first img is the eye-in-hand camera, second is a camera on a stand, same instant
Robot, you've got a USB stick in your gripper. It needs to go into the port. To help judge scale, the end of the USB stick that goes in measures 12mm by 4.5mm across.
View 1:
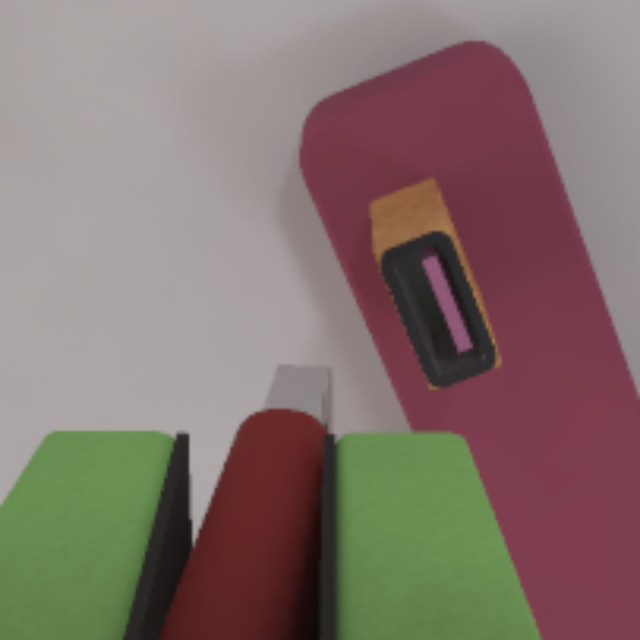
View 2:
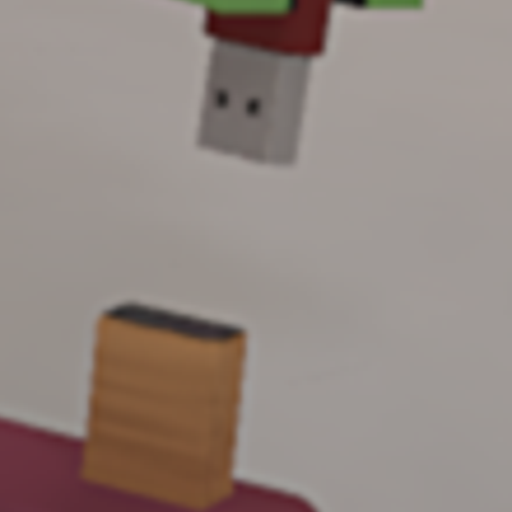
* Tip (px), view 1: (305, 431)
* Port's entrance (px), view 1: (439, 311)
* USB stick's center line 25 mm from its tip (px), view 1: (257, 604)
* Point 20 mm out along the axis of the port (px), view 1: (457, 396)
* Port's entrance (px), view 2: (172, 322)
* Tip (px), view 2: (245, 156)
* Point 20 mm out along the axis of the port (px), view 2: (191, 134)
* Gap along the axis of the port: 15.9 mm
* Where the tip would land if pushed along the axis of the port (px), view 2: (230, 300)
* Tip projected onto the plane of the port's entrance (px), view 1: (309, 360)

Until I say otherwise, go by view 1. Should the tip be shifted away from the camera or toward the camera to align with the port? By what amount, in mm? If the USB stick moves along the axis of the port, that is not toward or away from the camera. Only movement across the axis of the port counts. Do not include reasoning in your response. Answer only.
Toward, 3.9 mm

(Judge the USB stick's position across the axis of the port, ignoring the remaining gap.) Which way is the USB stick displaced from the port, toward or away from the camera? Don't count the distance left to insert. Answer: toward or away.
away

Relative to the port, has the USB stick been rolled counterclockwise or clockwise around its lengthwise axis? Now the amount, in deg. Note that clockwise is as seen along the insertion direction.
Clockwise, 23.0 deg

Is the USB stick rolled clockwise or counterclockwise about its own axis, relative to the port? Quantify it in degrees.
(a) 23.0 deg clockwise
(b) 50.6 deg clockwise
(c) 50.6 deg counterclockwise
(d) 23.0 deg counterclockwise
a

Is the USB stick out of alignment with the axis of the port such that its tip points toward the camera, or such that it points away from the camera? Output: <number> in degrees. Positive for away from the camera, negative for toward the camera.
-1.9

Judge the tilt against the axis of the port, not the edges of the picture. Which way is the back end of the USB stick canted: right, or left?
It's canted left.

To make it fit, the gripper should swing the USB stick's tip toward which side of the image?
Left

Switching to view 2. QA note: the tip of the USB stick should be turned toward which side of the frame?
Right

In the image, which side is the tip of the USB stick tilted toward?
Left
